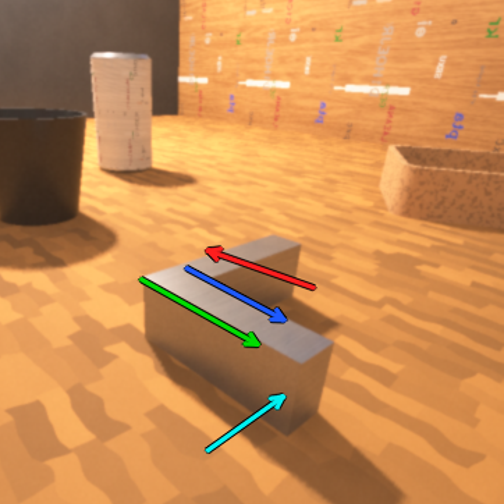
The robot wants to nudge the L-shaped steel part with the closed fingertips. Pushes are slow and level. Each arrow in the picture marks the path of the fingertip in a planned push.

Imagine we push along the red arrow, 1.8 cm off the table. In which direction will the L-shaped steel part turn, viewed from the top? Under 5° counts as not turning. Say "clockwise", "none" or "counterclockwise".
counterclockwise

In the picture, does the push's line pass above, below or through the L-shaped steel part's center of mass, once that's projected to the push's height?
Above it

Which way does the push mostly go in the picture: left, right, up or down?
left

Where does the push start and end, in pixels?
From (313, 287) to (208, 250)
